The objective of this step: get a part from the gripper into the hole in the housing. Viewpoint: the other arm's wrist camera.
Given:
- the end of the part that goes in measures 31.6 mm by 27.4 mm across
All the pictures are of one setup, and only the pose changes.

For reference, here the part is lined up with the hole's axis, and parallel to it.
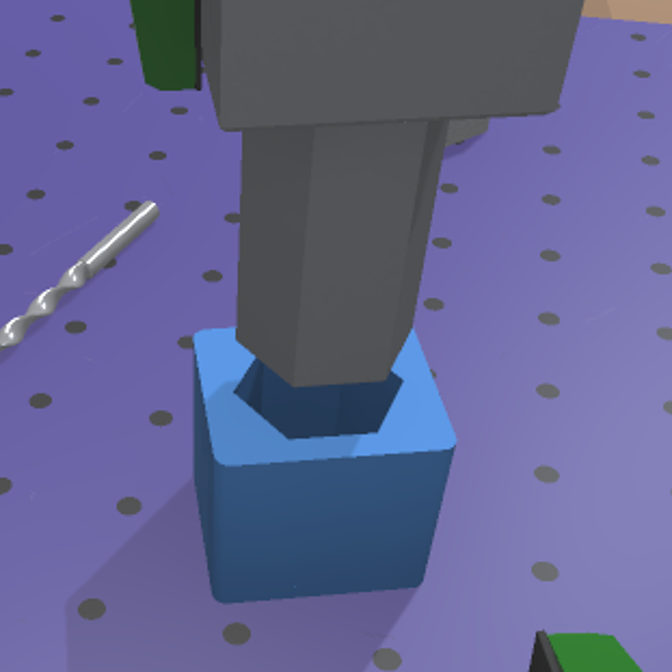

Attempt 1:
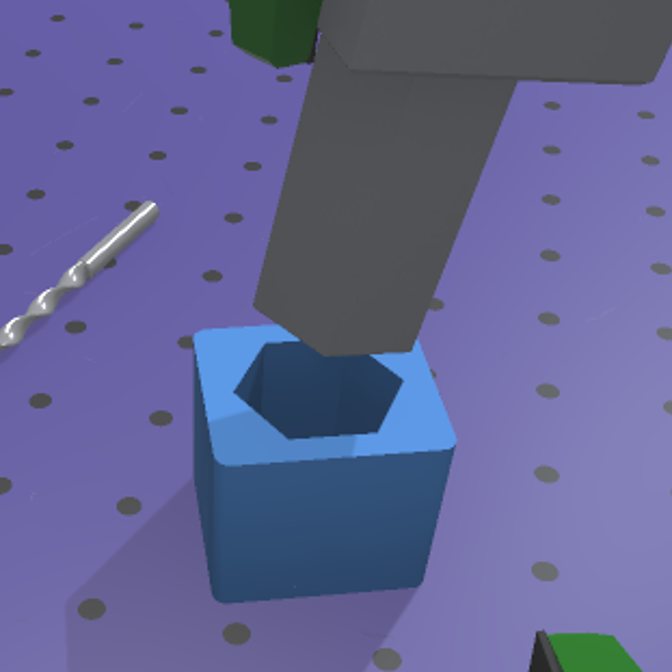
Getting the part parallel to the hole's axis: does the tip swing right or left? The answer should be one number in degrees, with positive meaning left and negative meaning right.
-10
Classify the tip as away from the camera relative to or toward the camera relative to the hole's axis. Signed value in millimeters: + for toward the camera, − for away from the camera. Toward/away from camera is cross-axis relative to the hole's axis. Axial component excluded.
1.2
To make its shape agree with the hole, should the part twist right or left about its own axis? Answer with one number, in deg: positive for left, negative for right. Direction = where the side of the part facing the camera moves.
11
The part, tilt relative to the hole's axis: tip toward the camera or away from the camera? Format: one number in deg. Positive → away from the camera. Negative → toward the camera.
-2
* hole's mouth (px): (318, 386)

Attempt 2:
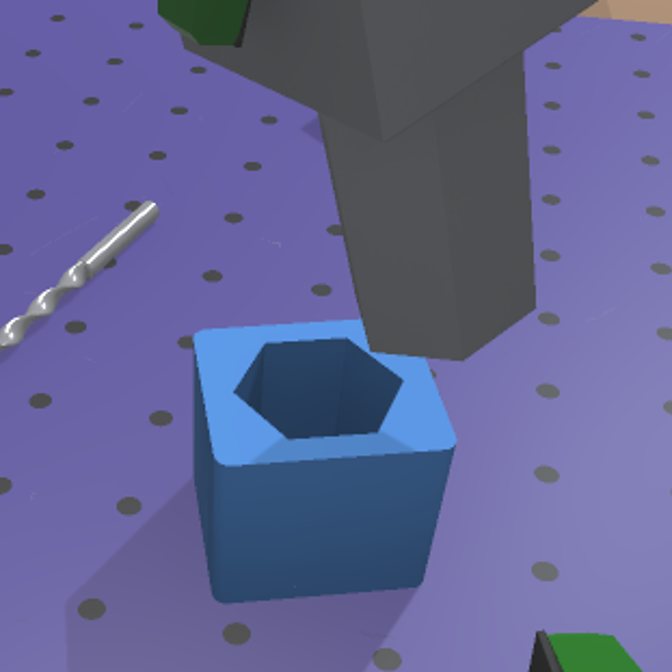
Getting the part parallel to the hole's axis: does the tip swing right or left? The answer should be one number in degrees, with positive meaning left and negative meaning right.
15
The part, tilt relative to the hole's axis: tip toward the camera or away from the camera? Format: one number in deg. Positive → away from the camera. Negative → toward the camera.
6
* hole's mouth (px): (318, 386)

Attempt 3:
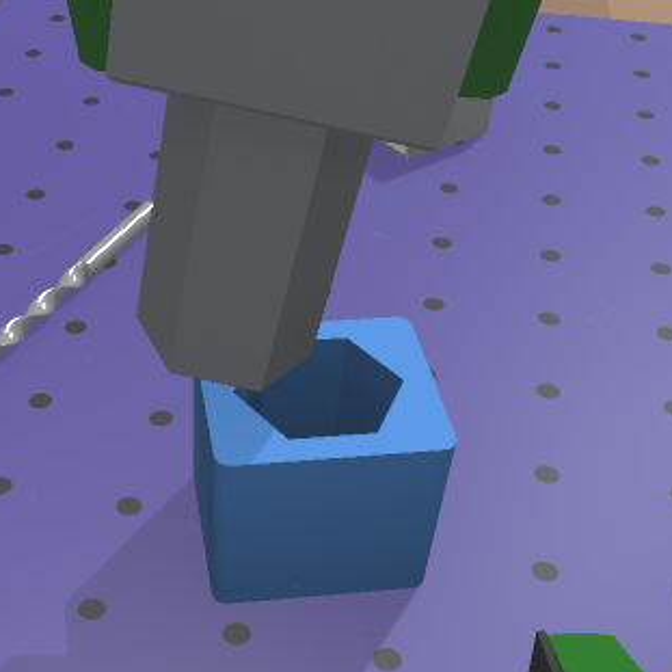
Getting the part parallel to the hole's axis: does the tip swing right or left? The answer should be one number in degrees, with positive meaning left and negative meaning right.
-9
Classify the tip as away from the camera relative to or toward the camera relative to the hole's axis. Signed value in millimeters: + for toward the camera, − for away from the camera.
1.8
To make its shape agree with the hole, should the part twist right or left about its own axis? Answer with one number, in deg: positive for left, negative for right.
-14
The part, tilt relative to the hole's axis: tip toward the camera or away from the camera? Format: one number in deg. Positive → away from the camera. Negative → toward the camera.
-2
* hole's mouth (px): (318, 386)

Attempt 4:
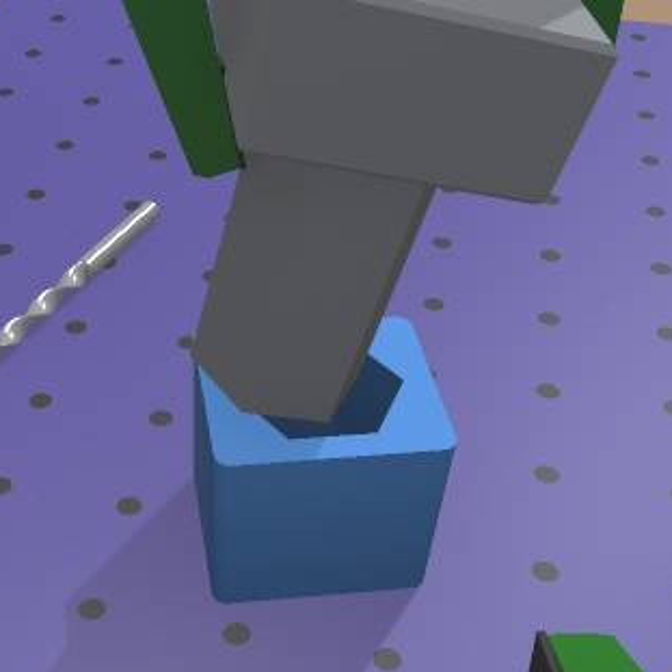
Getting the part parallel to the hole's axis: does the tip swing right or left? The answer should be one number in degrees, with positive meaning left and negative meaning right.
-13
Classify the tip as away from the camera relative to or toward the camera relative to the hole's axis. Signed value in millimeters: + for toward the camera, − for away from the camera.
1.8
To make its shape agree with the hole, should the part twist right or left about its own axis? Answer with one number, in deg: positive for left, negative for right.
-2
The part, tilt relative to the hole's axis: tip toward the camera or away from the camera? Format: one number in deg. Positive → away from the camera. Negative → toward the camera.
-2
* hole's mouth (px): (318, 386)
